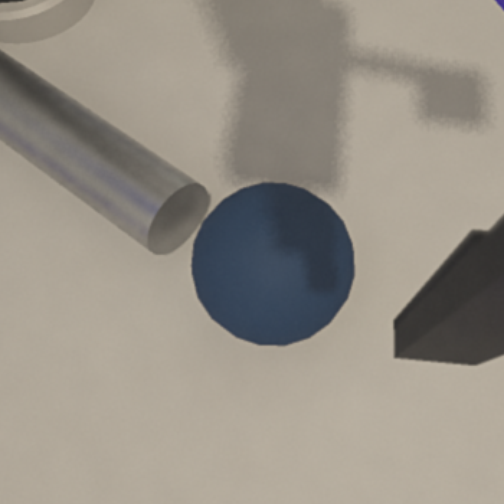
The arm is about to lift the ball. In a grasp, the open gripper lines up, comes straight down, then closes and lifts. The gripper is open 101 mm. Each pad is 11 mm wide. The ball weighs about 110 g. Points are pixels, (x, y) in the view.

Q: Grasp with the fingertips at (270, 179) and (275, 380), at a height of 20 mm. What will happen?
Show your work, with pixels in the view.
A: Way in: clear.
The fingers overlap it by 50 mm from their tips.
Width at the pads: 69 mm
Once gripped, the pads press on it head-on.
Weight: about 110 g
Center of mass: (273, 264), 2 mm horizontally from the middle of where it's gripped
The pads can hold that.
Answer: It's held firmly, and lifts cleanly.
